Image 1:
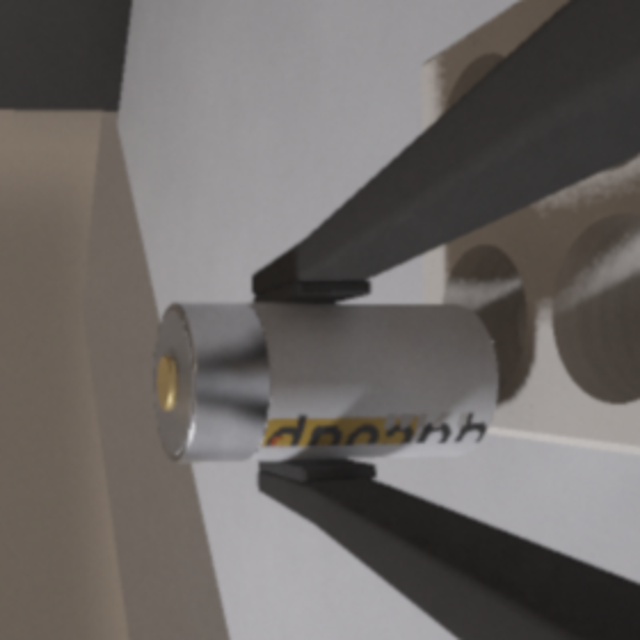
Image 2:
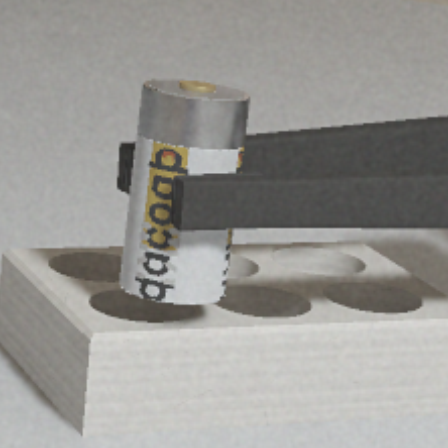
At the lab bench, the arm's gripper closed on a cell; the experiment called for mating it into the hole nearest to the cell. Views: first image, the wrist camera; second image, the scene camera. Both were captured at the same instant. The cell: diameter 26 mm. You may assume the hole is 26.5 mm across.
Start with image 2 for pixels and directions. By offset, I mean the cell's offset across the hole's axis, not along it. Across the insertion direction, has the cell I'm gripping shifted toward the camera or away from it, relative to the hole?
It has shifted toward the camera.

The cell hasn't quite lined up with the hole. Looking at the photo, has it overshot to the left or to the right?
It has overshot to the right.

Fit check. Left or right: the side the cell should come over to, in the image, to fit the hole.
Left

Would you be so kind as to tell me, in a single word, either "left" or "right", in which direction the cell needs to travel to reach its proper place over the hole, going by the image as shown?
left

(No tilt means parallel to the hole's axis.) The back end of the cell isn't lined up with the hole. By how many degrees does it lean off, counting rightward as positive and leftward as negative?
+1.5°

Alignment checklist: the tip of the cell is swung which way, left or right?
left

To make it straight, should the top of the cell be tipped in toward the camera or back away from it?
It should be tipped 1.9 degrees in toward the camera.
